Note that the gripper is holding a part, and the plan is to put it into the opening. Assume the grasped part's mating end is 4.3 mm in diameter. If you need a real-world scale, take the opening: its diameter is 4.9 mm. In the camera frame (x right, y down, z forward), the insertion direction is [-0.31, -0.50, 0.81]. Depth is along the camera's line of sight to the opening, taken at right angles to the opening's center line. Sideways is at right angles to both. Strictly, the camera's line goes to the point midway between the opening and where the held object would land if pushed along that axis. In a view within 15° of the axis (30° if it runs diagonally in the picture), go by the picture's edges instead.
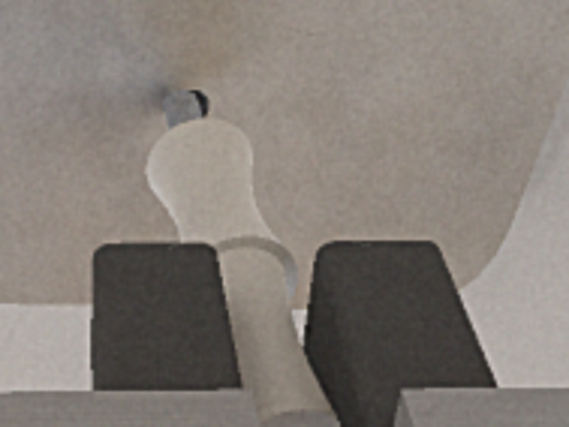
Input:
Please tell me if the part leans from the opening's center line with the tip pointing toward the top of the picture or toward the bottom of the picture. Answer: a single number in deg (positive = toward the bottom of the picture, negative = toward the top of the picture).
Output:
-16
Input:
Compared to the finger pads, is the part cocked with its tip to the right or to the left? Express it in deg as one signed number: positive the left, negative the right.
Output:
5
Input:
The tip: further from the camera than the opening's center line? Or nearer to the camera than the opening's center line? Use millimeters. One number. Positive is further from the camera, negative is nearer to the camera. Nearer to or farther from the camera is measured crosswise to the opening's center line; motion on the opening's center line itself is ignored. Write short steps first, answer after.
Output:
Tip at [179, 104], opening at [191, 108]
Gap along the axis ≈ 2.0 mm
Pushed straight in, it lands at [173, 98]
Its miss has a component of 20.2 px nearer to the camera
Scale that way ≈ 6.88 px/mm
Offset = 20.2 / 6.88 = 2.9 mm
So: -2.9
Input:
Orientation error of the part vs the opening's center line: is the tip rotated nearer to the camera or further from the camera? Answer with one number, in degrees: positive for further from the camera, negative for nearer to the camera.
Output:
3
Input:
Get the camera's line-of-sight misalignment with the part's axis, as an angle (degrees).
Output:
33°
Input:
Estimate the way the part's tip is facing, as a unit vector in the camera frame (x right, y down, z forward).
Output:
[-0.08, -0.66, 0.75]
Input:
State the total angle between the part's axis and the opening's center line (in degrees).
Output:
16°
